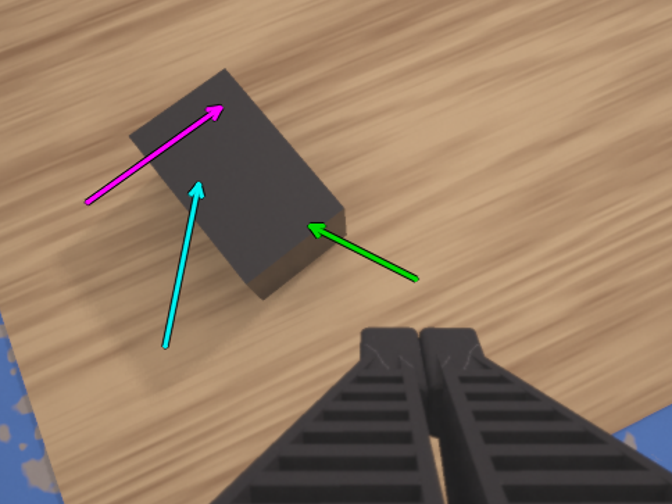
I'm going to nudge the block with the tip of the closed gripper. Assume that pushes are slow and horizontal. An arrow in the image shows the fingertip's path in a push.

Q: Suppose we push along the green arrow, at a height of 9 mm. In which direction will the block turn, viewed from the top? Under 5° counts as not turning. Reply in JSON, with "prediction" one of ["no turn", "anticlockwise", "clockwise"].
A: {"prediction": "no turn"}
